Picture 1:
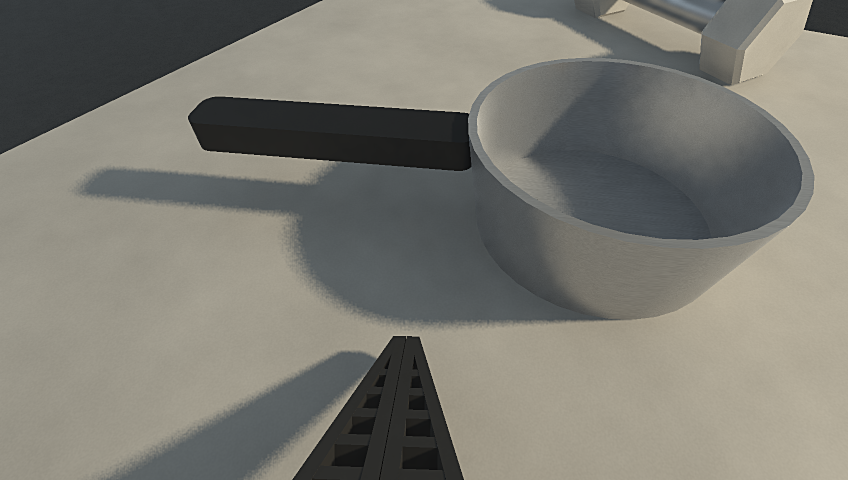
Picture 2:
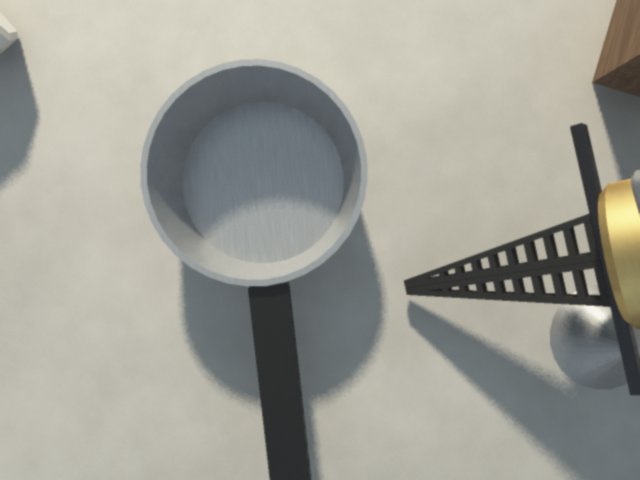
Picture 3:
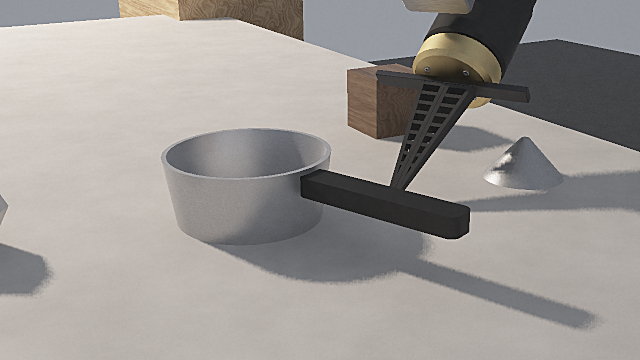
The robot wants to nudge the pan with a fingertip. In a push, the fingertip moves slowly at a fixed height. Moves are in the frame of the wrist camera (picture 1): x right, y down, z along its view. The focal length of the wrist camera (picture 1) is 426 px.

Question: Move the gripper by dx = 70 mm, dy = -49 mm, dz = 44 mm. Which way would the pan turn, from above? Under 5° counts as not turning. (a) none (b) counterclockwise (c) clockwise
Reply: a

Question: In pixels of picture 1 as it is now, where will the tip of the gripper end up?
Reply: (565, 208)

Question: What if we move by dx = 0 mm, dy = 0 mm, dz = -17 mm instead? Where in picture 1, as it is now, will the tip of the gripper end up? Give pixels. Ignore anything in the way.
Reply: (404, 356)
